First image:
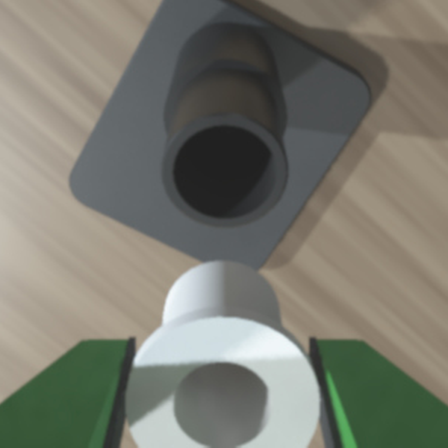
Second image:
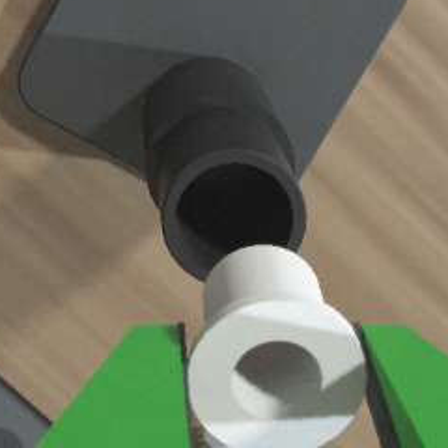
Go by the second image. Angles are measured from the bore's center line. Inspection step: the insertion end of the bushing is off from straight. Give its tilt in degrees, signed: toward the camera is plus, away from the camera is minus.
7°
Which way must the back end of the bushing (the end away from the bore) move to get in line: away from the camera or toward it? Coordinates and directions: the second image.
Toward it
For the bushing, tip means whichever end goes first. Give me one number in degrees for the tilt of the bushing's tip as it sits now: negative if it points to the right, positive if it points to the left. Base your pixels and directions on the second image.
-2°
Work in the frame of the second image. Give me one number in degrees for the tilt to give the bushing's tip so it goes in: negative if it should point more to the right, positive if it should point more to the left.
+2°
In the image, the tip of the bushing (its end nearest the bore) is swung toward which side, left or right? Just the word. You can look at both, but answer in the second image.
right
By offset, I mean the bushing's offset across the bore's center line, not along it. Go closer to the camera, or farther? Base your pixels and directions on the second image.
Farther.
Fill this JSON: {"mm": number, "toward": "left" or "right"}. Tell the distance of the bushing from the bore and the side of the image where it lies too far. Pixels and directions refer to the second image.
{"mm": 1, "toward": "right"}
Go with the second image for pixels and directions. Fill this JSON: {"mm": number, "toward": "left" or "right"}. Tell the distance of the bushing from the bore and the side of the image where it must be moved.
{"mm": 1, "toward": "left"}
